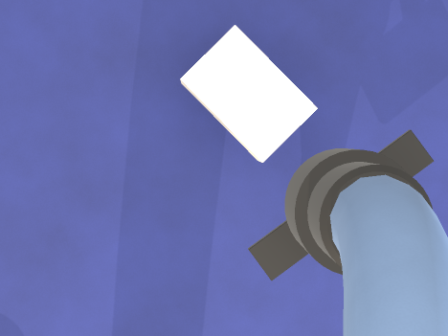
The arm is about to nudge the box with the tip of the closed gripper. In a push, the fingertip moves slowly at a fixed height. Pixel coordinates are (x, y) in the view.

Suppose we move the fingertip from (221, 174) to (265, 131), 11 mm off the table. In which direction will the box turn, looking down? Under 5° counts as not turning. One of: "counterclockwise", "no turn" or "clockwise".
counterclockwise
